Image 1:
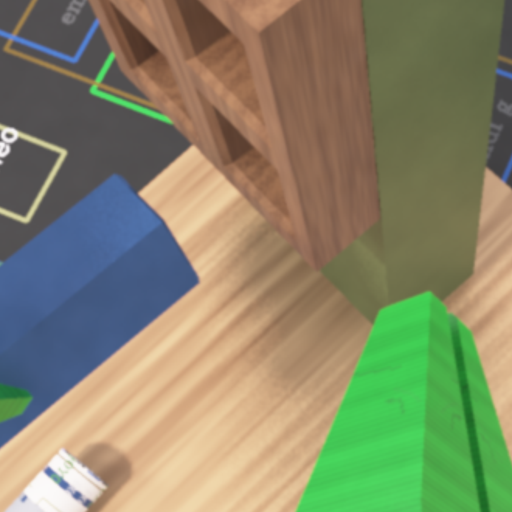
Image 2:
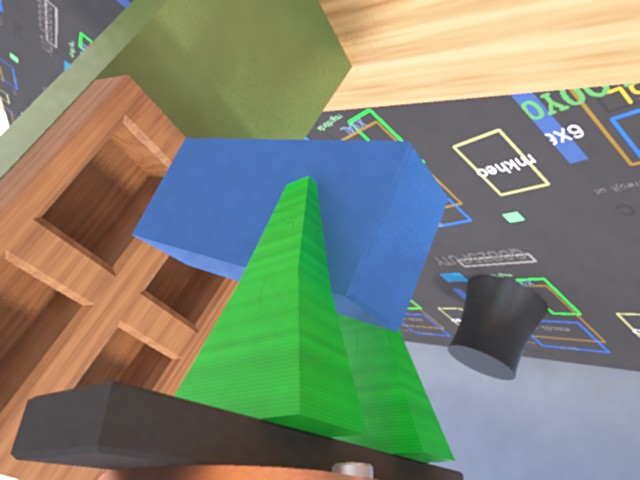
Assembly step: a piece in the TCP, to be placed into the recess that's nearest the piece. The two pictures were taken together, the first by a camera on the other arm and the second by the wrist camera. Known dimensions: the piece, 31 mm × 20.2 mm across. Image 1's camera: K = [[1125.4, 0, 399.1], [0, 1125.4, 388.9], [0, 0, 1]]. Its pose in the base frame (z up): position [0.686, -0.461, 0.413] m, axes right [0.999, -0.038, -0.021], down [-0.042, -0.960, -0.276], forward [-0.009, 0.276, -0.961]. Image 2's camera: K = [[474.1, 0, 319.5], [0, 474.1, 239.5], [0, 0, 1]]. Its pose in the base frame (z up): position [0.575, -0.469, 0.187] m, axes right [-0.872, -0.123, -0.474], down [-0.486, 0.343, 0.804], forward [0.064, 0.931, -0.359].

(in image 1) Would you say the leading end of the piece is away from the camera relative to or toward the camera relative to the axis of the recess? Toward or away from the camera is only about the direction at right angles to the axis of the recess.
away

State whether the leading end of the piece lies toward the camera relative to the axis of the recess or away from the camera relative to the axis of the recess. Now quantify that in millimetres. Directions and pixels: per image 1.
away, 6 mm

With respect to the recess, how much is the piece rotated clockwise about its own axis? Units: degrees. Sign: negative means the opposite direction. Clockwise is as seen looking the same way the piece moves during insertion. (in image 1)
-9

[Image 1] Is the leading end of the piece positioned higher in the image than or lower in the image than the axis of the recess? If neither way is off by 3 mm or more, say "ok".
ok
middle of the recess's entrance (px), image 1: (248, 168)
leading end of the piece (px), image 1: (161, 228)
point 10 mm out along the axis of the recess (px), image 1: (218, 192)
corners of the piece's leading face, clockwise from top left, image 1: (120, 175), (164, 219), (199, 277), (158, 235)
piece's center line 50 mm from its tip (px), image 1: (6, 354)
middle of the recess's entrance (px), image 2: (120, 196)
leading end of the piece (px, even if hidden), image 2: (184, 202)
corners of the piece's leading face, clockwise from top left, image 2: (184, 142), (228, 176), (185, 260), (134, 232)
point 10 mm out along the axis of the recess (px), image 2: (135, 199)
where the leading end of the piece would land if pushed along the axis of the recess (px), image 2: (140, 195)
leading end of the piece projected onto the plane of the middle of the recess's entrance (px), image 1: (239, 164)

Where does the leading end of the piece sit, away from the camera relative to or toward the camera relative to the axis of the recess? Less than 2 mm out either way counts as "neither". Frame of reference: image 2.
away

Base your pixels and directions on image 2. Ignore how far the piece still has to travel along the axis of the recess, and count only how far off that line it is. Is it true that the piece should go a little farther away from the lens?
No
